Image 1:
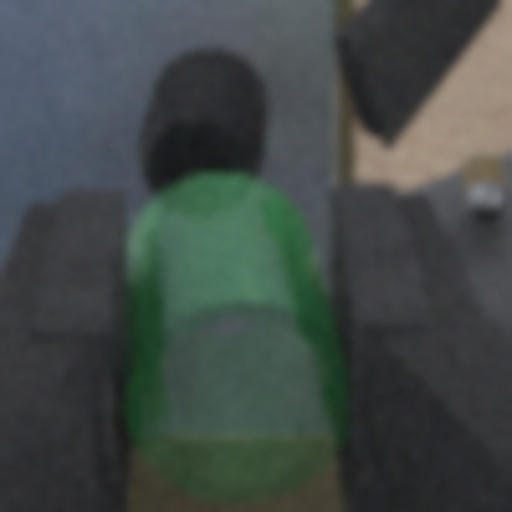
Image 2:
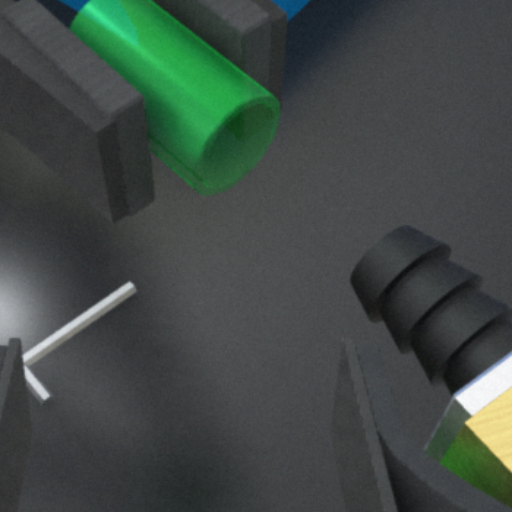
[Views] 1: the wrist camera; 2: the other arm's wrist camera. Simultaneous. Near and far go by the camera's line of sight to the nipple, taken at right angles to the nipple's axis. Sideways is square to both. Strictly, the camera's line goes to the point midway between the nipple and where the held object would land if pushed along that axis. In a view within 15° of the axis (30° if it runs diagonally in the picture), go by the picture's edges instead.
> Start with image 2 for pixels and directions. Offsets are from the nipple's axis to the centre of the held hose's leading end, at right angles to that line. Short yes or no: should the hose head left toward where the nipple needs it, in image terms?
No

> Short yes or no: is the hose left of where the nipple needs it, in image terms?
Yes

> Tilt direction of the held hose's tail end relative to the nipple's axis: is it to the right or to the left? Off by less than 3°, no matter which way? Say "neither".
Left

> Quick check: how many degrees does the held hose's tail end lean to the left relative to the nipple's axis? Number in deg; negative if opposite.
5
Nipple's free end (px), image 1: (196, 169)
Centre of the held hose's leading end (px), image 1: (220, 261)
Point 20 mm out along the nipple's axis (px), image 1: (184, 227)
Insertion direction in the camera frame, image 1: [0.06, -0.26, 0.96]
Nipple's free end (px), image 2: (381, 256)
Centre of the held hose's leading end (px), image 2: (238, 147)
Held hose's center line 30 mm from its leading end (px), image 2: (122, 50)
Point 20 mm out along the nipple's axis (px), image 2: (299, 174)
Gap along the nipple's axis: 3.04 cm
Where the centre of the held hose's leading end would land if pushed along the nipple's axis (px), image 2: (359, 271)
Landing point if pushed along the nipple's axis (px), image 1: (233, 169)

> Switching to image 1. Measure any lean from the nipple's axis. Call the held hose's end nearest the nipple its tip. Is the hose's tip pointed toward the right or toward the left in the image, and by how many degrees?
Toward the left, 6°

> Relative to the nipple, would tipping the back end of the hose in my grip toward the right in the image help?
No

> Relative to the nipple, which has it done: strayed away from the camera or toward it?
toward

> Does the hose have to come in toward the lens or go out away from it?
out
